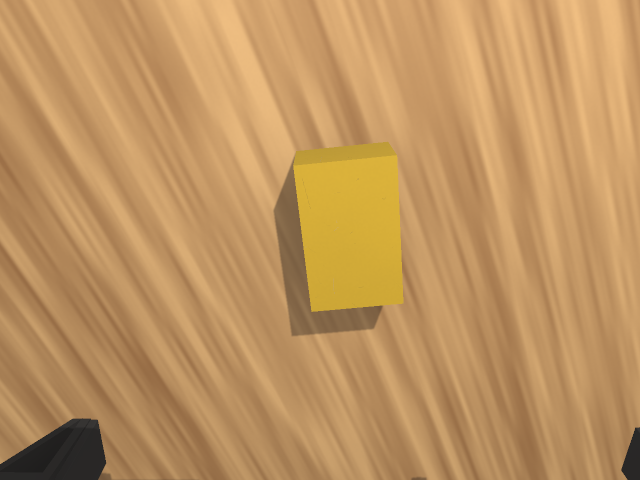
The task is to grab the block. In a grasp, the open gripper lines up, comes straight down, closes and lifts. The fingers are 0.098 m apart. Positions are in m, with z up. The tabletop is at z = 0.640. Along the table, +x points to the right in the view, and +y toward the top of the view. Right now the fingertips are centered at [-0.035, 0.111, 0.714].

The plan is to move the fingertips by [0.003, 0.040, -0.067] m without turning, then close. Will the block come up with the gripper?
Yes.

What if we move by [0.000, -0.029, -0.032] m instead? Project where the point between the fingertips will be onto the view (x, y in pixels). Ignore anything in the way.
[350, 435]

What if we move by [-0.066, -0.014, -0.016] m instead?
[67, 437]

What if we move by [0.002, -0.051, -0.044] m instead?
[355, 461]

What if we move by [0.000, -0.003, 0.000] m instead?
[365, 456]
